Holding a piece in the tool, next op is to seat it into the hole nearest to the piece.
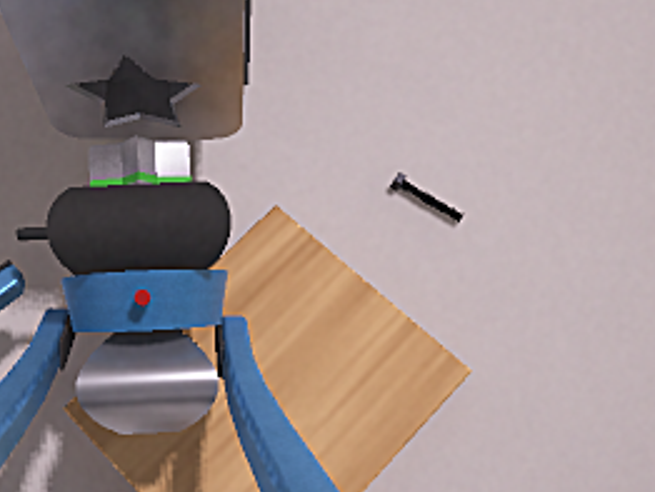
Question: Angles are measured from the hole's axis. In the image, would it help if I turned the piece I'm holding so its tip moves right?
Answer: Yes
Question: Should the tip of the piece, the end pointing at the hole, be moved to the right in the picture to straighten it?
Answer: Yes
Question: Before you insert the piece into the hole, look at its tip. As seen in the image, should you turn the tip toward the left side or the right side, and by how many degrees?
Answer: The right side, 7 degrees
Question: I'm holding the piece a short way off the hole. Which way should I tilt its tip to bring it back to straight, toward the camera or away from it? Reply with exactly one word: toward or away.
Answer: away
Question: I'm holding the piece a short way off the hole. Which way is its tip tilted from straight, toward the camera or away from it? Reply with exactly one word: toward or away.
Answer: toward
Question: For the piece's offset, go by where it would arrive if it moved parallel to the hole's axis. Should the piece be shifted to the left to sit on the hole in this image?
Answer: Yes
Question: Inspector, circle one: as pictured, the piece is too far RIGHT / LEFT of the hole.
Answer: Right
